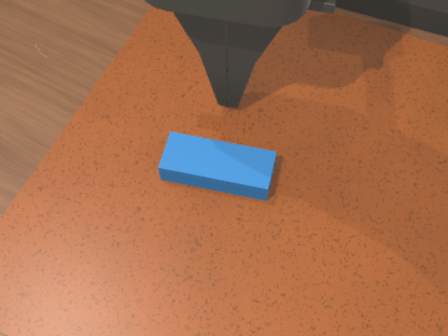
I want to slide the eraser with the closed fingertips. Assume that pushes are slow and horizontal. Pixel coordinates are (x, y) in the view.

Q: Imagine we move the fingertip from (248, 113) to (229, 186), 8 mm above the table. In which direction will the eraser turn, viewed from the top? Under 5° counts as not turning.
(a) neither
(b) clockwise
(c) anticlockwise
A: b
